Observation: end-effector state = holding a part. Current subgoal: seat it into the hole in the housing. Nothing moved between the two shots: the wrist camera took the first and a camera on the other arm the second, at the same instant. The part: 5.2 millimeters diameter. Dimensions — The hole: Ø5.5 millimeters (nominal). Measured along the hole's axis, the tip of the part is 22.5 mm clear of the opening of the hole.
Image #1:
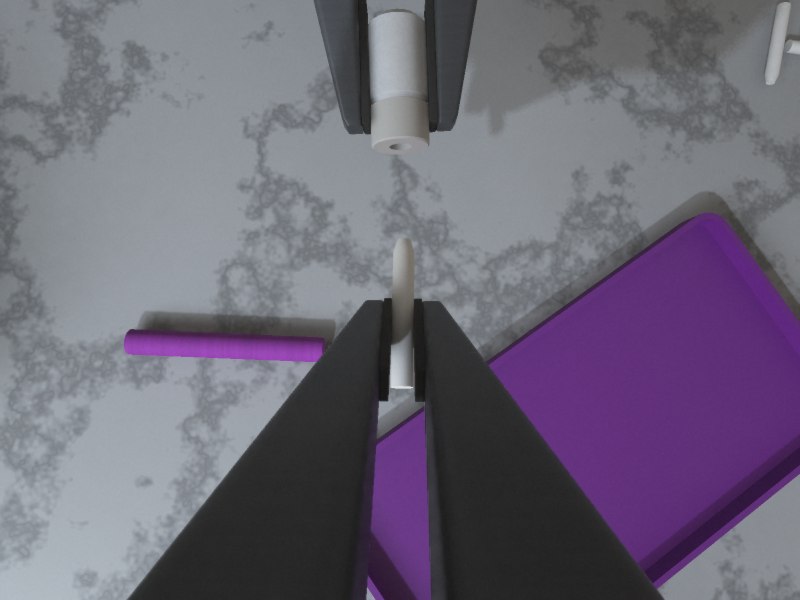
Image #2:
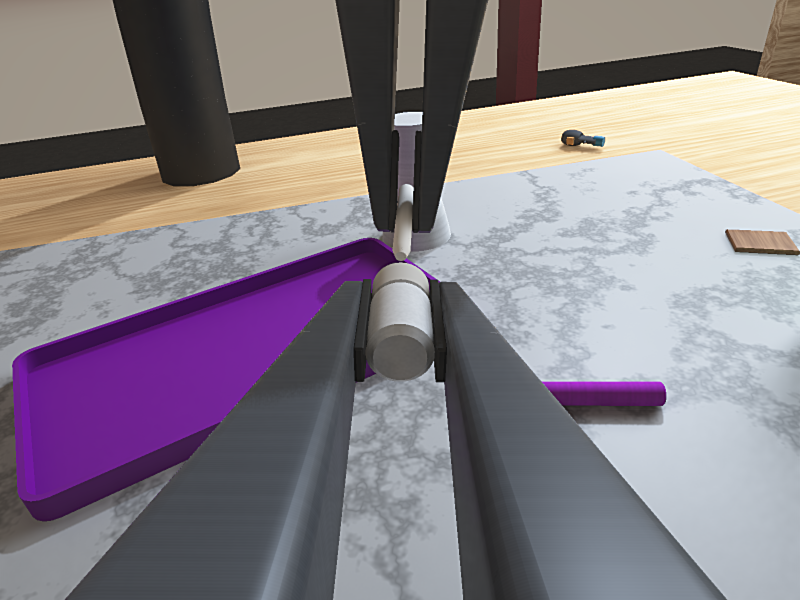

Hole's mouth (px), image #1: x=400, y=146
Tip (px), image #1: x=403, y=240
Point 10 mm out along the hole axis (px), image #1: x=402, y=187
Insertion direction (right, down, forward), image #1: [-0.03, -1.00, 0.02]
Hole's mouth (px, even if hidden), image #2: x=400, y=287
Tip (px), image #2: x=400, y=256
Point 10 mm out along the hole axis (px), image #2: x=400, y=270
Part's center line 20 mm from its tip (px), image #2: x=404, y=217
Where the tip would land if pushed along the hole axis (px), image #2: x=400, y=293
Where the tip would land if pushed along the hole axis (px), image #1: x=400, y=148
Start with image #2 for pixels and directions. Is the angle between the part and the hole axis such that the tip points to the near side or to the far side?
Far side
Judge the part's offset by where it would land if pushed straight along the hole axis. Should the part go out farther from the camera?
No
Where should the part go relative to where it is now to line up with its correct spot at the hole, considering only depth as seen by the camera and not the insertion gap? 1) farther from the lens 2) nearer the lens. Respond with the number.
2
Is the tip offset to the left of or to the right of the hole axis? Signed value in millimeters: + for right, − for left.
0.0
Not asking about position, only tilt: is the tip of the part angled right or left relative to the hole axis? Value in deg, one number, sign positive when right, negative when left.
-3
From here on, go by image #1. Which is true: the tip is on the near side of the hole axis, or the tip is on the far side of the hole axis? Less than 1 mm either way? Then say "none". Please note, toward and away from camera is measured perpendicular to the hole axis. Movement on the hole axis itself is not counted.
Far side
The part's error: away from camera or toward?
Away from the camera.
